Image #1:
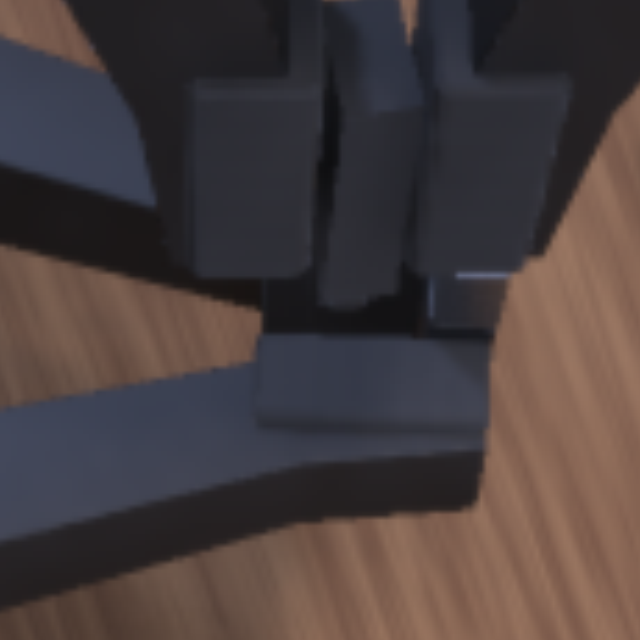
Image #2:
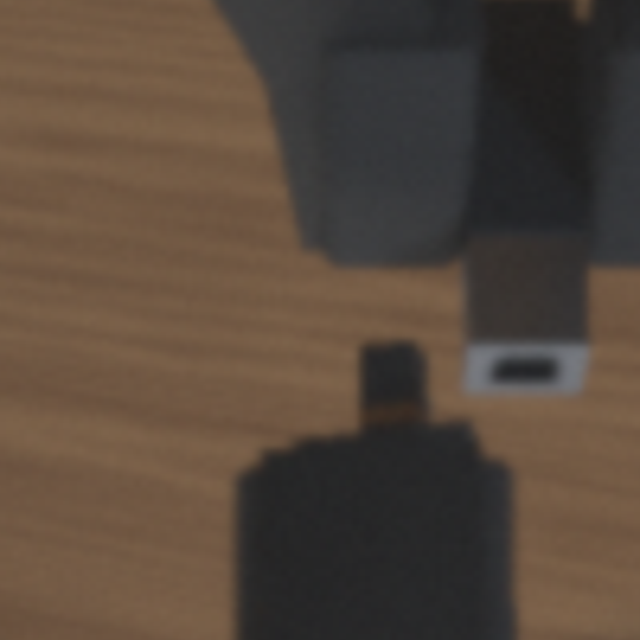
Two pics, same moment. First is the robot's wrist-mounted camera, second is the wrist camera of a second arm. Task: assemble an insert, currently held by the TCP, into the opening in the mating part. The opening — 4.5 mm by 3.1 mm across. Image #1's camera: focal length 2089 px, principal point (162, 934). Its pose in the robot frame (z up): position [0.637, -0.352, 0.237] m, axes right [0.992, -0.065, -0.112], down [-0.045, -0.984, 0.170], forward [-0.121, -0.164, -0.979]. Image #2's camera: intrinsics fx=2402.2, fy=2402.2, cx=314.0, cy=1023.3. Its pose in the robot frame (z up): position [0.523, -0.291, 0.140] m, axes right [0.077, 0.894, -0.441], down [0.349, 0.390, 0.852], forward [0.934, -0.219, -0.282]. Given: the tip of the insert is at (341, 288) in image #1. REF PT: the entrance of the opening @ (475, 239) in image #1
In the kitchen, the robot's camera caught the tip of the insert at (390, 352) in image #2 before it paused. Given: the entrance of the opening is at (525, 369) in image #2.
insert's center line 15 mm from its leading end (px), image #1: (356, 165)
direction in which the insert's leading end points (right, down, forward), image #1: [0.01, 0.28, 0.96]
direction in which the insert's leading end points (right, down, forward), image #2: [0.00, -0.97, 0.24]
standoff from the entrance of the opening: 4.9 mm
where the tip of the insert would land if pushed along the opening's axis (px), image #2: (389, 272)
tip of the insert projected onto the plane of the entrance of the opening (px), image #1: (337, 324)
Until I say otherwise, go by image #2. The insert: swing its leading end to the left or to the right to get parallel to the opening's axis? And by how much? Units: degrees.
0°
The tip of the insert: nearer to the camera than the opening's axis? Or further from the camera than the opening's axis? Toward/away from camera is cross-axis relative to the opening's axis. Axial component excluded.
nearer
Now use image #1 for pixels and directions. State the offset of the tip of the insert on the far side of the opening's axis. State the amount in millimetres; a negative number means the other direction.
-9.6
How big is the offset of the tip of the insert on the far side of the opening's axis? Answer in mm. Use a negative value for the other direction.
-9.6
